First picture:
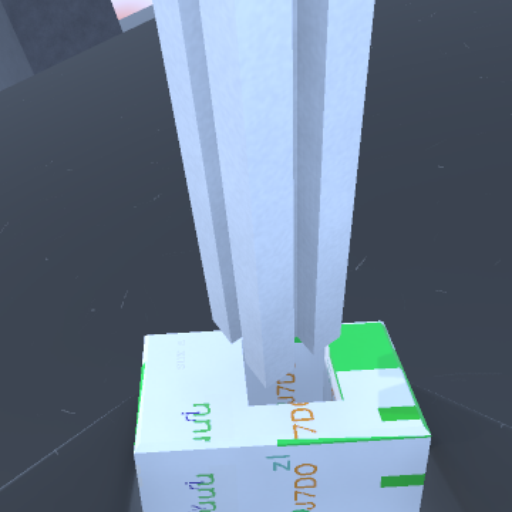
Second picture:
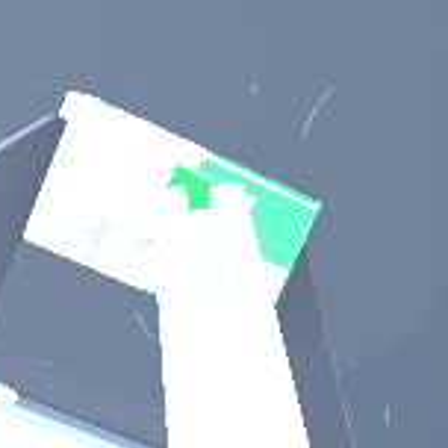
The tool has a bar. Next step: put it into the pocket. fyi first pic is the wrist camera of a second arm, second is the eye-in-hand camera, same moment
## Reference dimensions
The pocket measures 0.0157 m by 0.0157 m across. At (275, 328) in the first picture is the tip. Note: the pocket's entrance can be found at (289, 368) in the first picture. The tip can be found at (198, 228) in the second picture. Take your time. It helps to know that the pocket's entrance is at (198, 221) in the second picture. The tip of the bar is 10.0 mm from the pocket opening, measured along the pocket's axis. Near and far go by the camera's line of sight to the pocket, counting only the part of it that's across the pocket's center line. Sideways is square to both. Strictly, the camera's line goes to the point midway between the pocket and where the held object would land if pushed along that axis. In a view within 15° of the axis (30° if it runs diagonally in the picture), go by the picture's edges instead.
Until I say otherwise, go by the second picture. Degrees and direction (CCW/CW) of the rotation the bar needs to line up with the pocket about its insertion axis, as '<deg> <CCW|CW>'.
30 CW
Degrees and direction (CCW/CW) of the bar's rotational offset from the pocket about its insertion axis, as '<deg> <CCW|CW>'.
30 CCW
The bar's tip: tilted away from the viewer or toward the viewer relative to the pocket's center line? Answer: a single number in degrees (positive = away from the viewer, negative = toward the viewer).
+3
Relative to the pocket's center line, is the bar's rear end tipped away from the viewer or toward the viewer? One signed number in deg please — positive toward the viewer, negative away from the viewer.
+3
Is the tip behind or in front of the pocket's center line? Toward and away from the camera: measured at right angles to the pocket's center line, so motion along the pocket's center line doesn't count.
In front
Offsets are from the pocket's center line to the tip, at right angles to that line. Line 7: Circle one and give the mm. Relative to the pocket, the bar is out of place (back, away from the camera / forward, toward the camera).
Forward, toward the camera, 2.5 mm
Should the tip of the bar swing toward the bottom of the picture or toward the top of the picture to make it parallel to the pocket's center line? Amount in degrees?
Down, 20°
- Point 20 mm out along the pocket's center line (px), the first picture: (290, 274)
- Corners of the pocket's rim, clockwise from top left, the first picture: (241, 340), (325, 335), (344, 400), (248, 406)
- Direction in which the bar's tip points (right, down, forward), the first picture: [0.10, 0.68, 0.73]
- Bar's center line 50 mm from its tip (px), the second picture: (223, 385)
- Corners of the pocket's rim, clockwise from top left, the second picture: (177, 161), (255, 197), (218, 279), (139, 244)
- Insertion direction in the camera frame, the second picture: [-0.22, -0.09, 0.97]
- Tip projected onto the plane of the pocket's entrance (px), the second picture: (183, 220)
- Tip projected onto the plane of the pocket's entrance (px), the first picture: (275, 373)
